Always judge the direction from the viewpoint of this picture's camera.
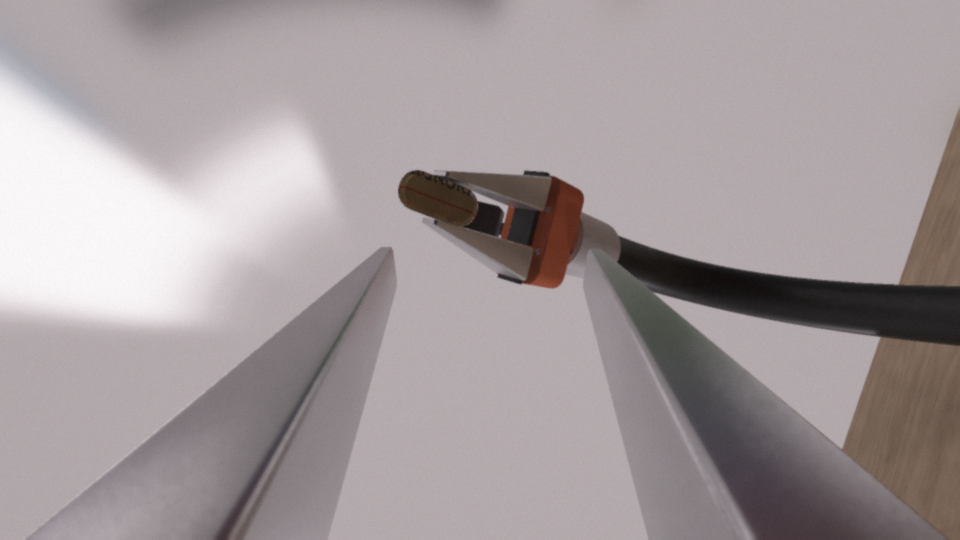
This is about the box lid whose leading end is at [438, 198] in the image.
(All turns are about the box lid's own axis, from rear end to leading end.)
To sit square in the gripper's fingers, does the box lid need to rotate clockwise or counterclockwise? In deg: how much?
Counterclockwise, 7°
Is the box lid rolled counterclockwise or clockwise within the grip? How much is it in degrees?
Clockwise, 7°
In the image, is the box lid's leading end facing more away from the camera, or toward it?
Toward
